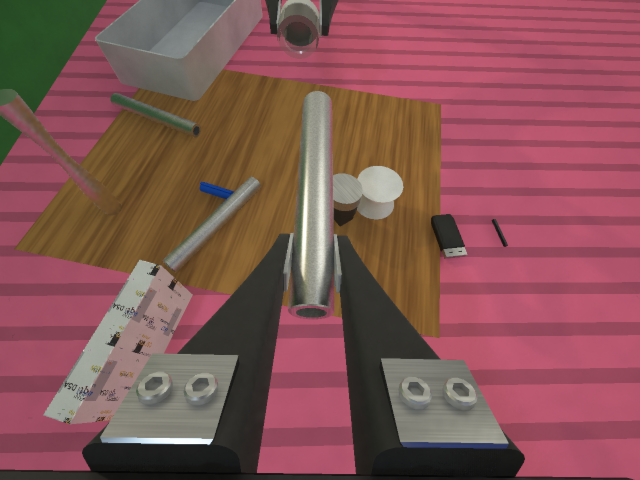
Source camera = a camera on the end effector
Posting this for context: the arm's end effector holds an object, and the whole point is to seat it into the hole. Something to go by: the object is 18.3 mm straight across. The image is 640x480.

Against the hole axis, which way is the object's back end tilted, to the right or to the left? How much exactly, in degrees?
Right, 1°
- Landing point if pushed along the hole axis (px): x=321, y=41
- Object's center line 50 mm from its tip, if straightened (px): x=313, y=167
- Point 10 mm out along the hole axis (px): x=297, y=46
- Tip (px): x=317, y=104
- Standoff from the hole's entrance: 67.0 mm
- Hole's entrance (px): x=298, y=38
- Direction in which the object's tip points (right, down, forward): [0.01, -0.85, 0.52]
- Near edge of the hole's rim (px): x=298, y=23

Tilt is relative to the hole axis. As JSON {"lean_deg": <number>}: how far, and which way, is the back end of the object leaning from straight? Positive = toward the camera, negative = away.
{"lean_deg": 5}

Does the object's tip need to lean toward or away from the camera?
It needs to lean toward the camera.
